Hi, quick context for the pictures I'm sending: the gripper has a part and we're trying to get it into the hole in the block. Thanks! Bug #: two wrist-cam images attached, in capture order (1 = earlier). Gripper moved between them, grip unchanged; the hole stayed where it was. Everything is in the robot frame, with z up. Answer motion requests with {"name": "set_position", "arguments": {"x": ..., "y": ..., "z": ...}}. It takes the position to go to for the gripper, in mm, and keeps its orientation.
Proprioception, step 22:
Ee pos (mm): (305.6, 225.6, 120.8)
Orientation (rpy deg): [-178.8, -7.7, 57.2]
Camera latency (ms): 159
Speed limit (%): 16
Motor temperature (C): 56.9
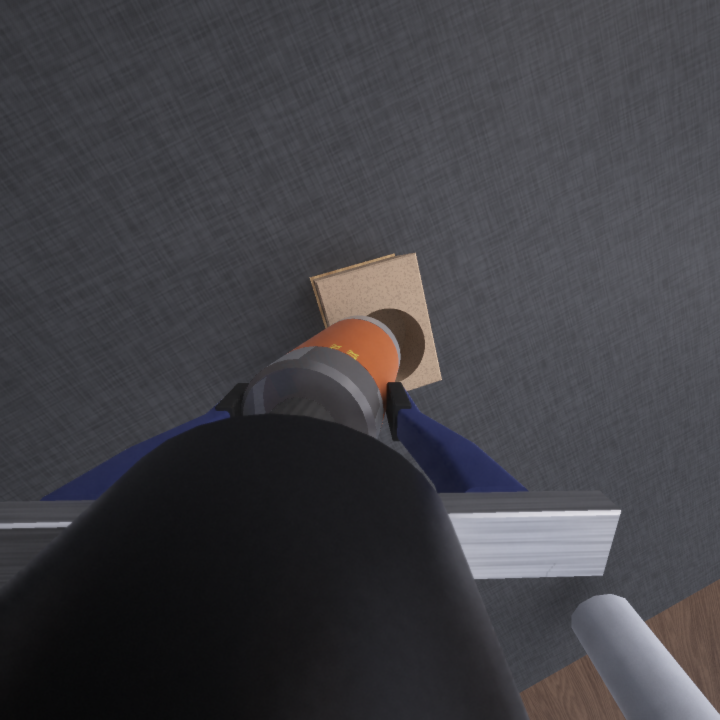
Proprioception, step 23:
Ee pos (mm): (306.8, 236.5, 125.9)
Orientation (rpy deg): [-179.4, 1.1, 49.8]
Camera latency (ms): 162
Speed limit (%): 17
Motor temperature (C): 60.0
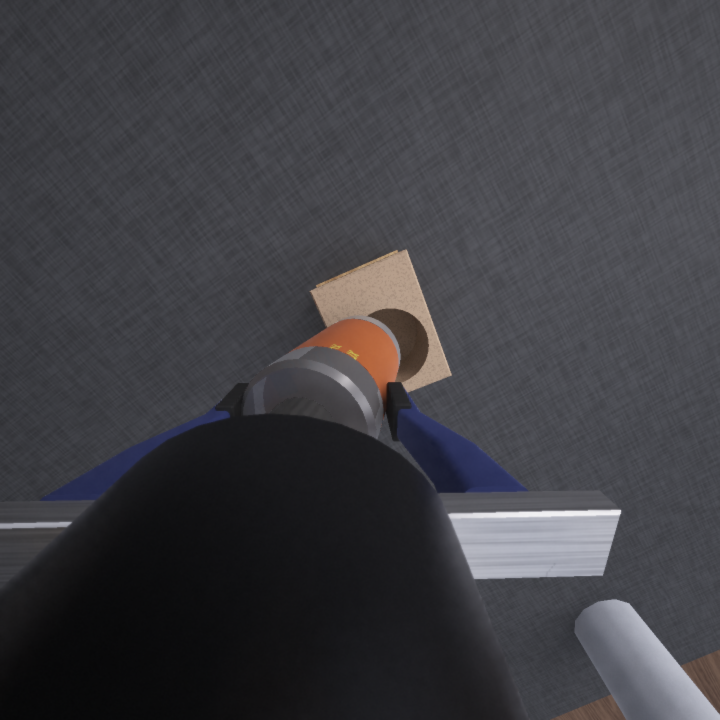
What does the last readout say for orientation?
[-179.4, 1.1, 49.8]
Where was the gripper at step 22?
(305.6, 225.6, 120.8)
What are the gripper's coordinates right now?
(306.8, 236.5, 125.9)
